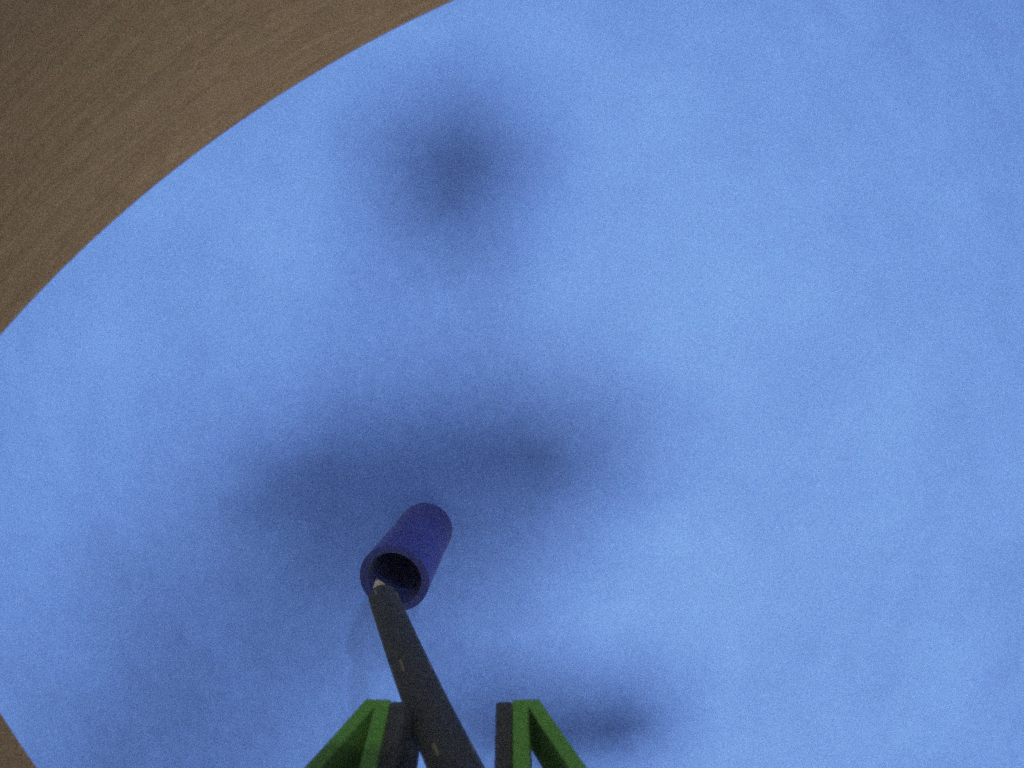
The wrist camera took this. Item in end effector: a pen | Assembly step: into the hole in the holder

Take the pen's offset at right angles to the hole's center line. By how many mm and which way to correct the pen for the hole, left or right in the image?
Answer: 4.5 mm right
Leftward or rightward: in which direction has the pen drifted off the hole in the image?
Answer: Leftward
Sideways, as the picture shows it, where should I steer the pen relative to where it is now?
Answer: Further right
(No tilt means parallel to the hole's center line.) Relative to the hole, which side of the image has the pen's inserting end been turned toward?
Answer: Left
